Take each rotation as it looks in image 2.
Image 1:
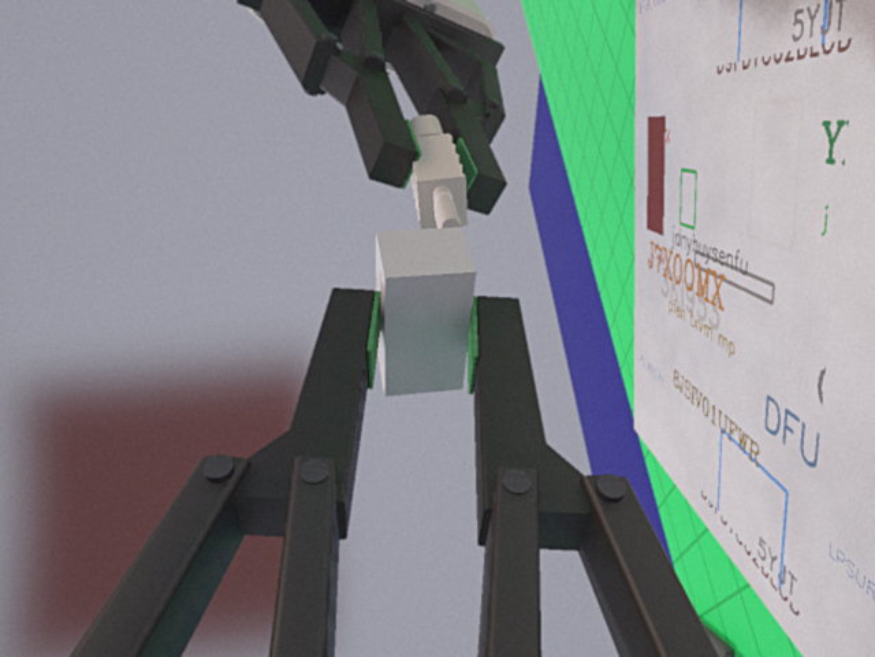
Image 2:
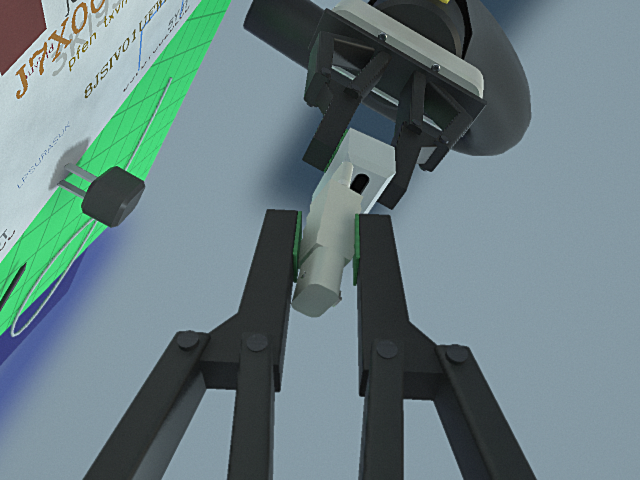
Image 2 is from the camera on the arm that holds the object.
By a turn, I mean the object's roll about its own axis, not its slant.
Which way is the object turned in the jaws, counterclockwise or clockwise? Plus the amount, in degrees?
clockwise, 28°
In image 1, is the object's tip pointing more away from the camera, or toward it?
toward
